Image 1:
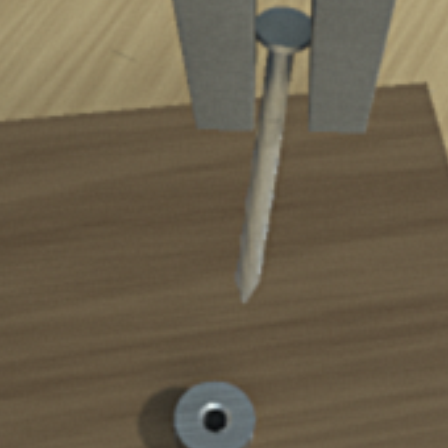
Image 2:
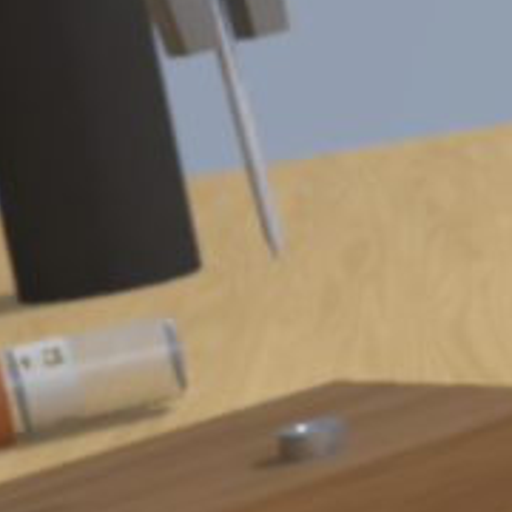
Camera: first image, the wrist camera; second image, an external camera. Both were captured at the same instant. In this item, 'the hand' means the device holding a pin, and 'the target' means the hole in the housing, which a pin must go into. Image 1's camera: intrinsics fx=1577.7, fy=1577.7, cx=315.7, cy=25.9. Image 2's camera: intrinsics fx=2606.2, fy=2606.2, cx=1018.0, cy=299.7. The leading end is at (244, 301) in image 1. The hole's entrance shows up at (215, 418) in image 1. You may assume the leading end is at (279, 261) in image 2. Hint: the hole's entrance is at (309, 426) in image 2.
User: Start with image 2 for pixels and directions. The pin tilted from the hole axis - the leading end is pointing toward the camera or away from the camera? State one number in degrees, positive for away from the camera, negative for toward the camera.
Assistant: -9

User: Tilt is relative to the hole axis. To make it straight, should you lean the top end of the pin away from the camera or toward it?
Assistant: toward

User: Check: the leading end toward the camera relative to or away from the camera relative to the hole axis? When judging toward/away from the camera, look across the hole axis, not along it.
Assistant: away

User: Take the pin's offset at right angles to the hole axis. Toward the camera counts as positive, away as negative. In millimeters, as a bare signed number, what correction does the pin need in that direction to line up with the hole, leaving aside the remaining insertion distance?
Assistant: 3.7

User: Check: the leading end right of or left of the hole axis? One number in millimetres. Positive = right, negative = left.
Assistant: +0.6
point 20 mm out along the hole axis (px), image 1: (223, 356)
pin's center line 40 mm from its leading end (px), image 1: (276, 85)
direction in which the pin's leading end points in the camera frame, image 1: [-0.12, 0.74, 0.66]
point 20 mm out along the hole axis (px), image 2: (287, 317)
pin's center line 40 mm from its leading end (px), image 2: (222, 41)
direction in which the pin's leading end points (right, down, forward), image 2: [0.24, 0.97, 0.03]
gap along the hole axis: 29.6 mm
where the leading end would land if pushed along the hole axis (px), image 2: (311, 422)
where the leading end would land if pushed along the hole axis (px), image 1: (229, 398)

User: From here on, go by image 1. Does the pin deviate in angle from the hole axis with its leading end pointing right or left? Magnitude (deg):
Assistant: 0 deg

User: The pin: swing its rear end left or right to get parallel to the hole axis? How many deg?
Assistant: 0 deg
